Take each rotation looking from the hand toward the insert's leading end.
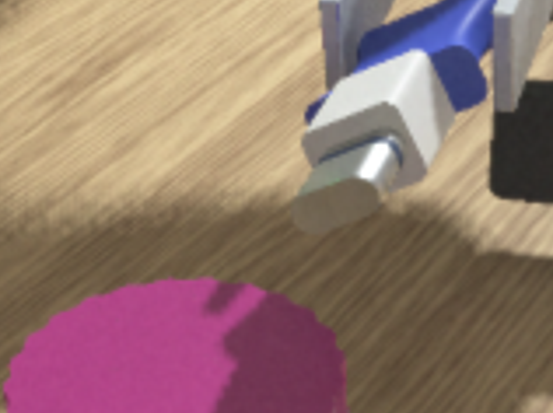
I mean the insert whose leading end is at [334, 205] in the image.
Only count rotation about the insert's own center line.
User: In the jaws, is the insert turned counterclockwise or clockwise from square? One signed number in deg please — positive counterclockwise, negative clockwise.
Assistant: -26
